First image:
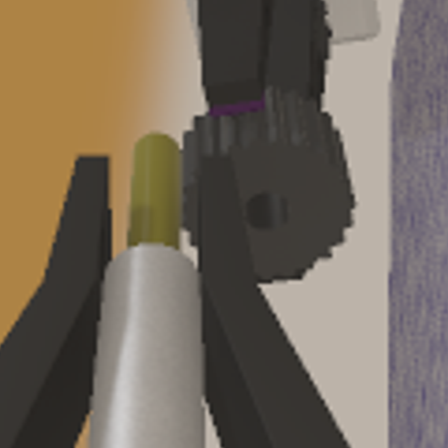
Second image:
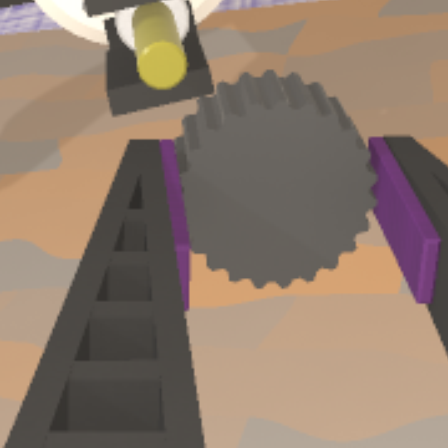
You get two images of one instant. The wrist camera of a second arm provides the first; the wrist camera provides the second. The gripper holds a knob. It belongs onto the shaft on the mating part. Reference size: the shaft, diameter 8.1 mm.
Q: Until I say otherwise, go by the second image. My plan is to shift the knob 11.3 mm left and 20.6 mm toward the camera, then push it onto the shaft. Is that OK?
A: Yes. It's already straight, so go ahead.
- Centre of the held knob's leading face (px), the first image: (267, 211)
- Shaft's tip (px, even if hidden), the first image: (156, 150)
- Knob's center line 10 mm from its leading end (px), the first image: (263, 176)
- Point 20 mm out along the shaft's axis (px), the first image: (158, 90)
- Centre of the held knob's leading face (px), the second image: (265, 159)
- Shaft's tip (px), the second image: (162, 66)
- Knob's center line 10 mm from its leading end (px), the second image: (272, 182)
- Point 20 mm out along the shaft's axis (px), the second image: (170, 102)
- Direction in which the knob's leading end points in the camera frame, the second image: [0.03, -0.21, 0.98]
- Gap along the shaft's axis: 0.9 mm
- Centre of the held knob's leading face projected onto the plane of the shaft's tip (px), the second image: (264, 157)
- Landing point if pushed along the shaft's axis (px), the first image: (267, 214)
